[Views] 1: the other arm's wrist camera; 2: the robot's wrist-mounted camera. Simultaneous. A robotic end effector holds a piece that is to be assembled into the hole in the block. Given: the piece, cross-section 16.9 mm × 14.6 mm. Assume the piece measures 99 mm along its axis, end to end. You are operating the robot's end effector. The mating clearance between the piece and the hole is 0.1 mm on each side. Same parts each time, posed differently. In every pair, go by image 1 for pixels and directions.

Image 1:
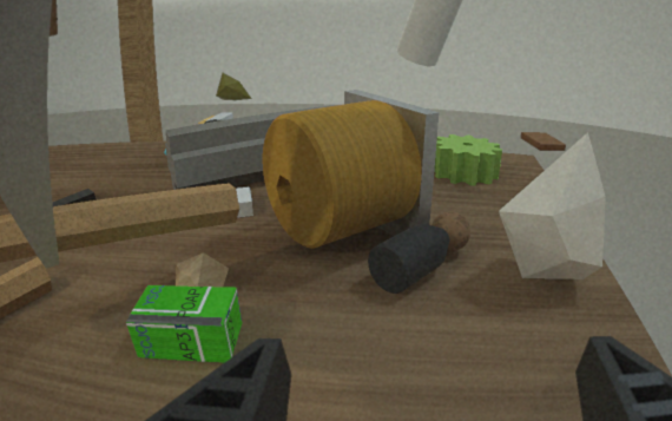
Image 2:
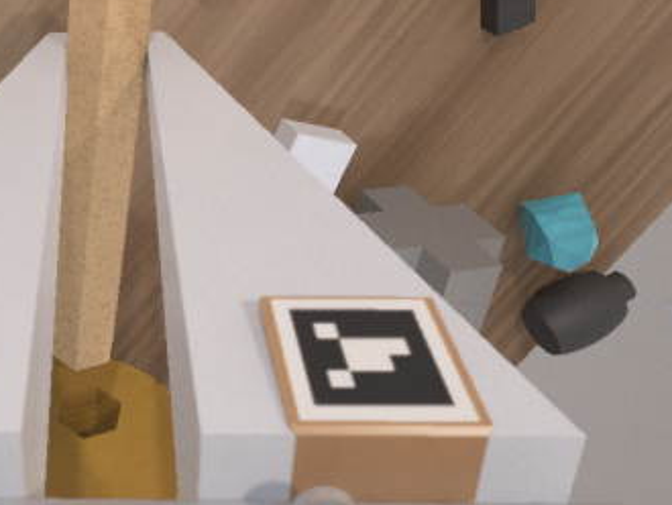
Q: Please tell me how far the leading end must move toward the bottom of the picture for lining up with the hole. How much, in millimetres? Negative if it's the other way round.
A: +2

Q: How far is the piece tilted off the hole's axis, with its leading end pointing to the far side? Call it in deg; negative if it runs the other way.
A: +1

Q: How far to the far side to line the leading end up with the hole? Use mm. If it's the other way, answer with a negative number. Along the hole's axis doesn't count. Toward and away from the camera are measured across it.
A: +4

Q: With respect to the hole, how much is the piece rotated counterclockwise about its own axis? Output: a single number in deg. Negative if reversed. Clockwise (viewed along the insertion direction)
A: +2

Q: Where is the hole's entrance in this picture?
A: (285, 193)

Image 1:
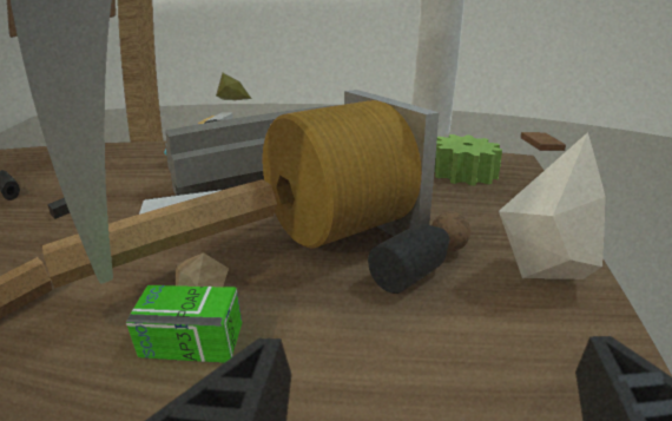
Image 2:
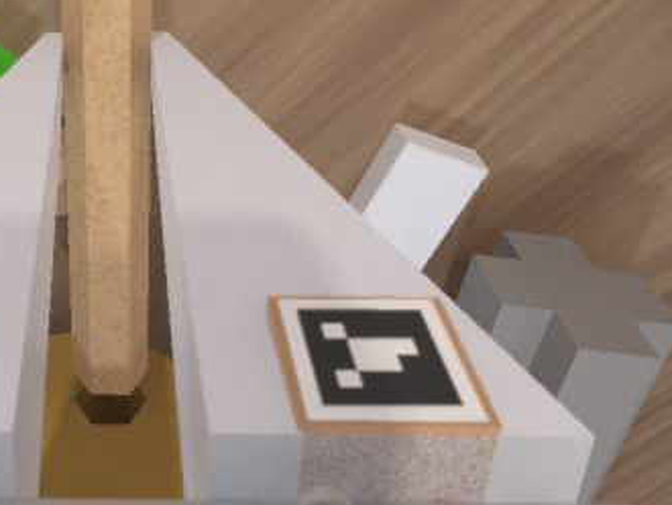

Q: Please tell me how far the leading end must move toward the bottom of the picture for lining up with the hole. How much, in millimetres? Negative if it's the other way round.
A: 0

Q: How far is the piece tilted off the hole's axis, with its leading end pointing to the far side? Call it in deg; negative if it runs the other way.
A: 0

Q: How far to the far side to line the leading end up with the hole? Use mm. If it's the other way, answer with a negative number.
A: 0

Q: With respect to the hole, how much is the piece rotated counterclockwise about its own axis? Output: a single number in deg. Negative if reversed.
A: 0

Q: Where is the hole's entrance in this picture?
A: (285, 193)

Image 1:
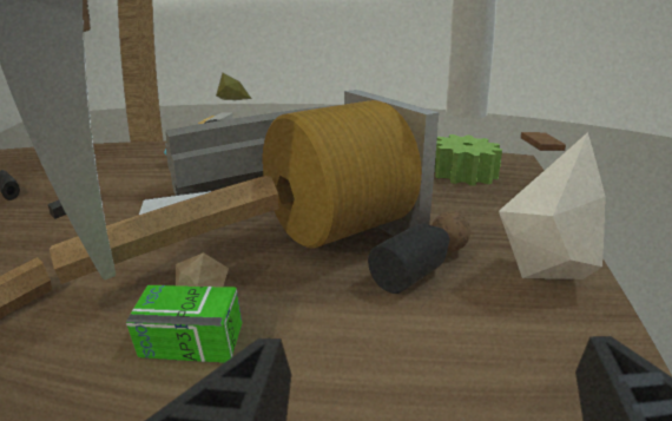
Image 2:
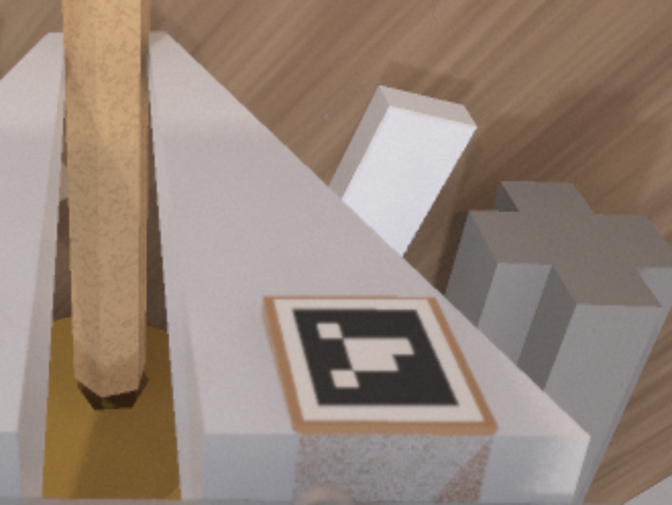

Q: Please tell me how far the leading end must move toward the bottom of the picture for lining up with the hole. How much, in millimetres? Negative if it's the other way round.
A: +2

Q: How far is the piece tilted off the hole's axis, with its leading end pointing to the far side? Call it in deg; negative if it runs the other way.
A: -7

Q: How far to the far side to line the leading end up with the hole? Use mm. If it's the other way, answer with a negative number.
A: +1

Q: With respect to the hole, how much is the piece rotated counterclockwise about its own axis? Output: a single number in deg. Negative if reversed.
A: +16

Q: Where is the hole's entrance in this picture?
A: (285, 193)
